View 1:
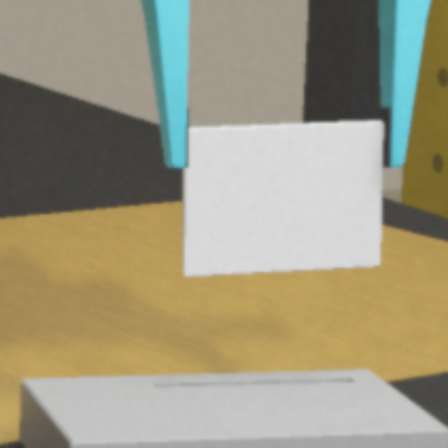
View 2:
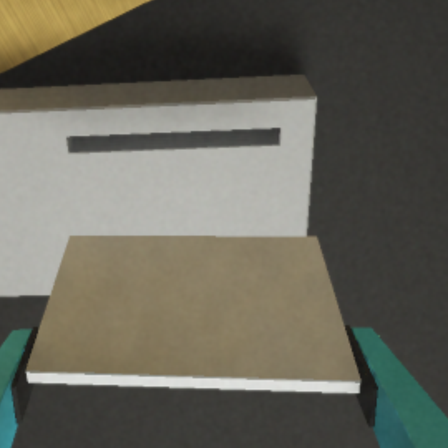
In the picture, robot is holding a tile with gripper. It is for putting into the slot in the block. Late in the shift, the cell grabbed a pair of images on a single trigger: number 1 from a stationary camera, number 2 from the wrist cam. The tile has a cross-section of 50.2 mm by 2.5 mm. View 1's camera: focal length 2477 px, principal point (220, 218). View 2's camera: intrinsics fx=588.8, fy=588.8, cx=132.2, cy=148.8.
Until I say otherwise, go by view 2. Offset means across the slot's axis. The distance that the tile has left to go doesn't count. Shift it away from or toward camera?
Toward

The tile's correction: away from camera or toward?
Toward the camera.

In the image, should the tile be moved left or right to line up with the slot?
Left

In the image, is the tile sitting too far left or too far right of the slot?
Right

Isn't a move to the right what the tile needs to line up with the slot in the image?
No

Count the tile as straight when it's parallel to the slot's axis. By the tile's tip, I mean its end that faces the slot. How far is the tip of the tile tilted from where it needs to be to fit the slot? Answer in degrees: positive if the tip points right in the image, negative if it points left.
+2°
